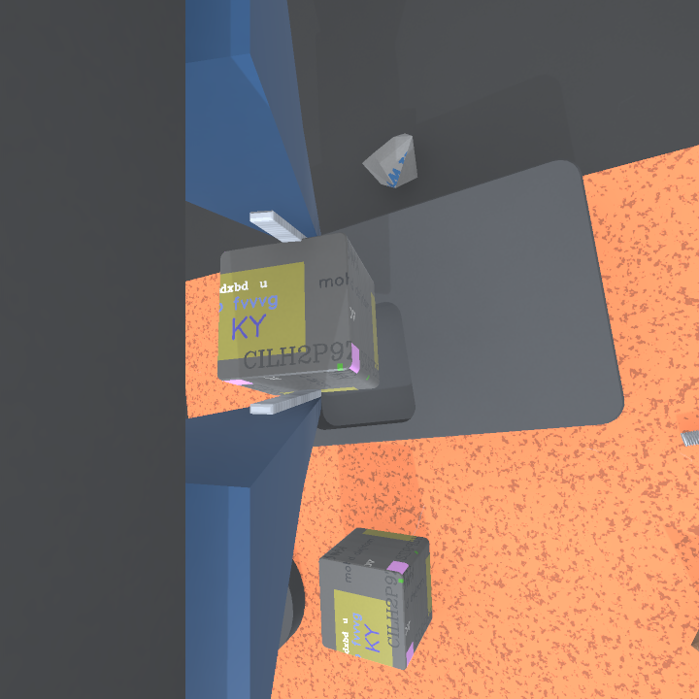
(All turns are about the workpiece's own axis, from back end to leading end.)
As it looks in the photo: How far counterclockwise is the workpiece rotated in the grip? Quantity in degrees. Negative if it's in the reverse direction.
6
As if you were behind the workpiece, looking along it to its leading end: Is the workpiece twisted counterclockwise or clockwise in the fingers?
counterclockwise
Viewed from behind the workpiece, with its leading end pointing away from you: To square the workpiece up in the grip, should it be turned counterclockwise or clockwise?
clockwise
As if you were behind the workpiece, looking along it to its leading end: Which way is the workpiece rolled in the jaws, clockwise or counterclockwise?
counterclockwise
